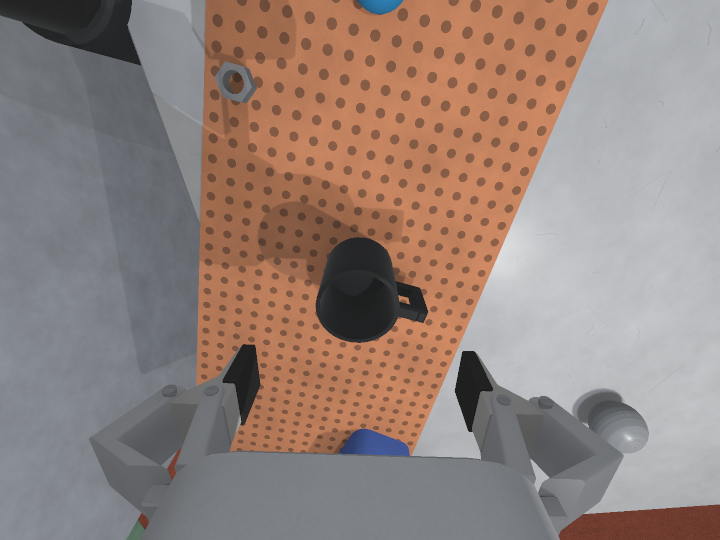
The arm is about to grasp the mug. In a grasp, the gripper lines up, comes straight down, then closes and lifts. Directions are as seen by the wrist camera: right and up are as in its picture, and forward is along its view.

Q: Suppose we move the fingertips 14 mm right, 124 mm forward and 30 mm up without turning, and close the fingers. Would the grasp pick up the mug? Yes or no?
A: No
